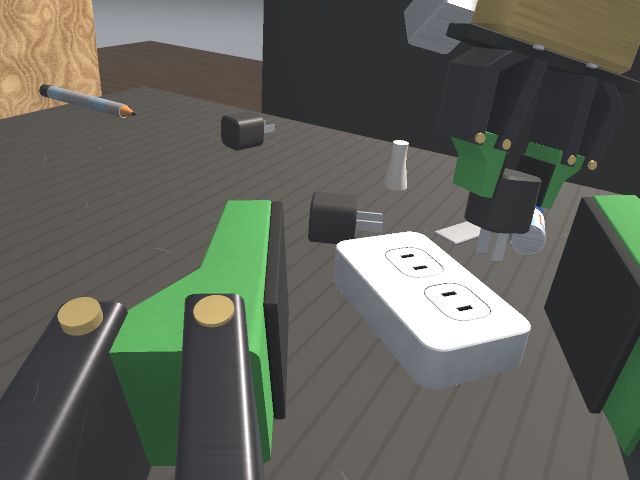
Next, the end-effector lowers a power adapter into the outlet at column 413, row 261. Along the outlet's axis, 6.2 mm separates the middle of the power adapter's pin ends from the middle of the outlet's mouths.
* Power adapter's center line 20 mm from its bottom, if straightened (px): (496, 222)
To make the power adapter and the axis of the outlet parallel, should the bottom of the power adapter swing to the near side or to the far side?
Far side
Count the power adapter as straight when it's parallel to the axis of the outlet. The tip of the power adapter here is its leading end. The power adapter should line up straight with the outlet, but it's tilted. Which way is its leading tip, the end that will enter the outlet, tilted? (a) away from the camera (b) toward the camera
b
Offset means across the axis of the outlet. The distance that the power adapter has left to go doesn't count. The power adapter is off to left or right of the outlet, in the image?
Right
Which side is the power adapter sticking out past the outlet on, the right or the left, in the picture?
right
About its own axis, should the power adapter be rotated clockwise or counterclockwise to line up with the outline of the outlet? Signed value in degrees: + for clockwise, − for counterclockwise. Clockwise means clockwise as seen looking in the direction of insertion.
-2
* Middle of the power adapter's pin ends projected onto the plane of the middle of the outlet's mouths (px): (486, 267)
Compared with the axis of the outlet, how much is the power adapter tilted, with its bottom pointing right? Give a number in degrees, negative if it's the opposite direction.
-1
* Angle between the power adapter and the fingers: 6°
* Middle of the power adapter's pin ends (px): (488, 257)
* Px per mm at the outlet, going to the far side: 0.9
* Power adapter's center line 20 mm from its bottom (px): (497, 219)
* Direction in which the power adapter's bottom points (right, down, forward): [-0.14, 0.95, 0.27]
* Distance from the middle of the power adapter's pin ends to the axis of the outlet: 38.0 mm
